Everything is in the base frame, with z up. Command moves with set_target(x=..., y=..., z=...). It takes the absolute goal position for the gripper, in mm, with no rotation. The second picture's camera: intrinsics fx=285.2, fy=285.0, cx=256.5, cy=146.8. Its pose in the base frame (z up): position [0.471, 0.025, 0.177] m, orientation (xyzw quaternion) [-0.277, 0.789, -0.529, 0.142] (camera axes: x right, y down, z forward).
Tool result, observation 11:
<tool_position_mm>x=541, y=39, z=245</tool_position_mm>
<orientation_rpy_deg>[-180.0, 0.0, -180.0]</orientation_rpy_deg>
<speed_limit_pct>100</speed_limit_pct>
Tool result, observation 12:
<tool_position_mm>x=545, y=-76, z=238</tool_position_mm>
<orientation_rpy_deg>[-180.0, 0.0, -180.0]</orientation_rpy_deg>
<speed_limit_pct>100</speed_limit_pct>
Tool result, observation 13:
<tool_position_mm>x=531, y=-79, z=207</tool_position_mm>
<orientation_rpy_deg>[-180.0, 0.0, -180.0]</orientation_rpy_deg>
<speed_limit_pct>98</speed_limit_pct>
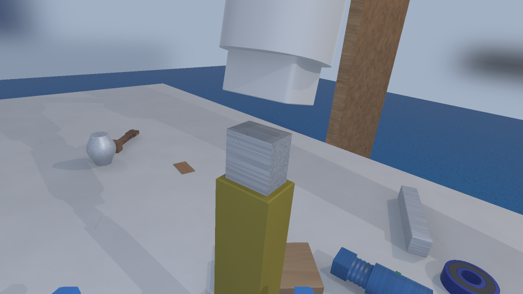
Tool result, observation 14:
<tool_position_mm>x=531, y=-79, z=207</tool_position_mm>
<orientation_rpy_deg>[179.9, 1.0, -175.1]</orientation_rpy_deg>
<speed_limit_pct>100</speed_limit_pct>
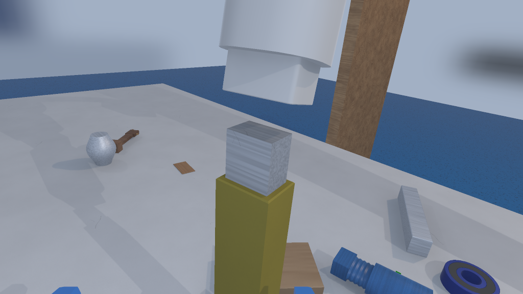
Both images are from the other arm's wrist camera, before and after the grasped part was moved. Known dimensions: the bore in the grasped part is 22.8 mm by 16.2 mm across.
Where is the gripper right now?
x=531, y=-79, z=207

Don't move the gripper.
set_target(x=531, y=-79, z=207)

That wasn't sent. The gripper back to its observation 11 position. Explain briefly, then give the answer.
Now at x=531, y=-79, z=207
Move by x=10, y=118, z=38
x: 531 + 10 = 541
y: -79 + 118 = 39
z: 207 + 38 = 245
Final answer: set_target(x=541, y=39, z=245)
